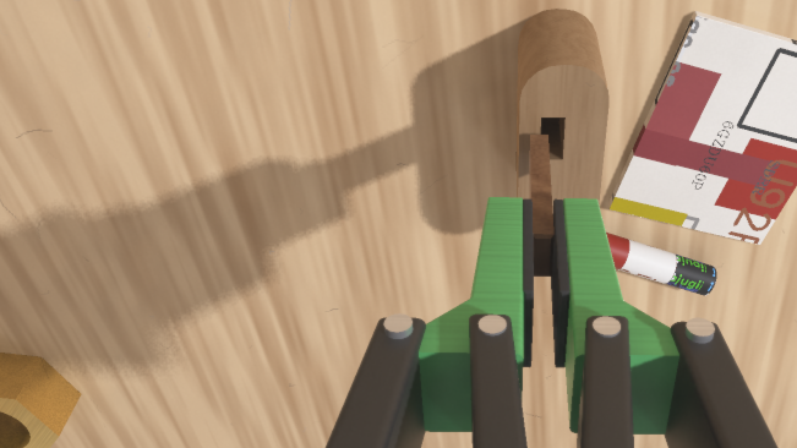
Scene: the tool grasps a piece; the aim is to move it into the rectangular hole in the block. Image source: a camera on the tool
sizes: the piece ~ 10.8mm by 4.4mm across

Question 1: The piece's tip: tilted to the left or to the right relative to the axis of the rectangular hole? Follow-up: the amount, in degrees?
Right, 1 deg
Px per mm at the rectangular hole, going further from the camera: 3.4
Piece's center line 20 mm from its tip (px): [540, 194]
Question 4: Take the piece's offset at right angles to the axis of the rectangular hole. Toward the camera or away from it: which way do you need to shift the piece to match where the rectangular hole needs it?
Toward
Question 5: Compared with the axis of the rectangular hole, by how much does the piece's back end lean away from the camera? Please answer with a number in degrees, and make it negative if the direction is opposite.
-4
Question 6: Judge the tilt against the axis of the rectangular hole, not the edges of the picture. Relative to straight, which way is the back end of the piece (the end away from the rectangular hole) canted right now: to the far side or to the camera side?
Camera side
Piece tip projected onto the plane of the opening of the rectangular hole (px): [538, 148]
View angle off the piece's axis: 29 deg
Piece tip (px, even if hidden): [538, 152]
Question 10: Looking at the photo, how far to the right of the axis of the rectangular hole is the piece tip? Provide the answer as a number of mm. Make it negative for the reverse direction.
-3.7
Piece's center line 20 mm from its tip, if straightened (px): [541, 199]
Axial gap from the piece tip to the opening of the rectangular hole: 1.9 mm
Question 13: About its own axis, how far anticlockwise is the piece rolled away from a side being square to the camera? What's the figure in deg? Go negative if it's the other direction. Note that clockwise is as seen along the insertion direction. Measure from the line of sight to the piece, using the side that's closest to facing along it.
-4
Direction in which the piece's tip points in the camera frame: [0.00, -0.58, 0.81]
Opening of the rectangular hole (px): [552, 139]
